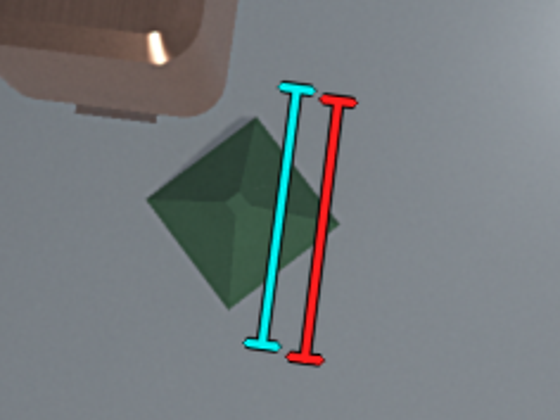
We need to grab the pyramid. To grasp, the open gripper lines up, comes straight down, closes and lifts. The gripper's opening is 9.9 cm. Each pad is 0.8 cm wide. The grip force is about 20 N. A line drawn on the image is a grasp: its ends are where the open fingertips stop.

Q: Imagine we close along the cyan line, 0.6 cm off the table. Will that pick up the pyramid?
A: No.
